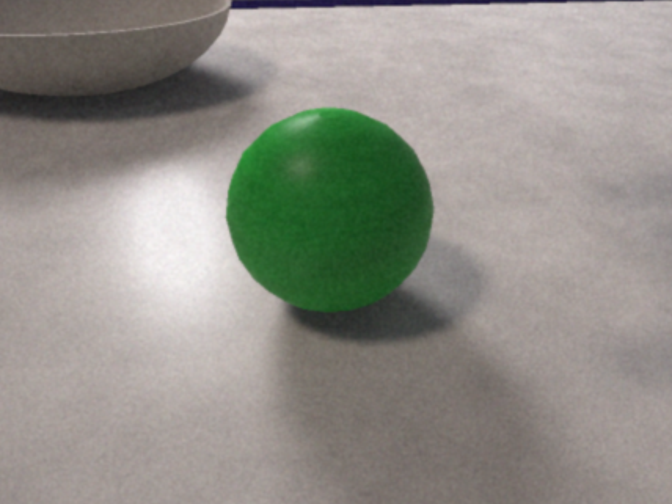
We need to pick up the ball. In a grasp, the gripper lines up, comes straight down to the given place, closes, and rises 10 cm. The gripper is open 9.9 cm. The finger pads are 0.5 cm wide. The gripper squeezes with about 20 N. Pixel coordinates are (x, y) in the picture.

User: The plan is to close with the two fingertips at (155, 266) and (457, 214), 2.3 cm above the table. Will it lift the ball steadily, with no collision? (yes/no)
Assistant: yes
